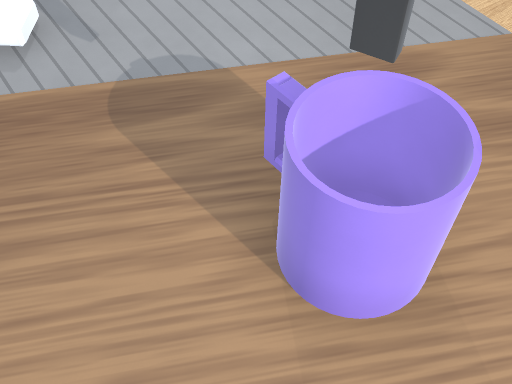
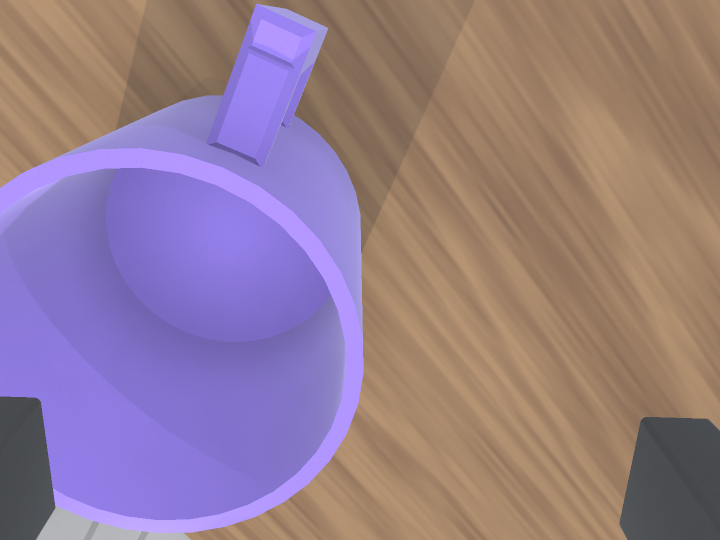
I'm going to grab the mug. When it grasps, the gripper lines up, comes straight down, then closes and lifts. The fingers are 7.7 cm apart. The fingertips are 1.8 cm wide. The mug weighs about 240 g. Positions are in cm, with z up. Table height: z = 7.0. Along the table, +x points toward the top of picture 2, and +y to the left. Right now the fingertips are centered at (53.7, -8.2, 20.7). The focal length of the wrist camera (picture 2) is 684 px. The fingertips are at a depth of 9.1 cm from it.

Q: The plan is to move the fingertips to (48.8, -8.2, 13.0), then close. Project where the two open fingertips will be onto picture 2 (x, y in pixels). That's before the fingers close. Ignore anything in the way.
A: (199, 440) and (492, 449)

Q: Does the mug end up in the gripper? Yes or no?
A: No

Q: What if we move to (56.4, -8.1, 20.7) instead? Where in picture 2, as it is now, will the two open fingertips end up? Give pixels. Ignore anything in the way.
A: (0, 267) and (646, 289)

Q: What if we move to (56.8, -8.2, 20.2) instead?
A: (25, 218) and (648, 241)

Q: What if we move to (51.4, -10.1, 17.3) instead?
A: (243, 453) and (646, 465)

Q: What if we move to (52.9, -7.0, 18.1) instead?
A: (48, 407) and (494, 421)
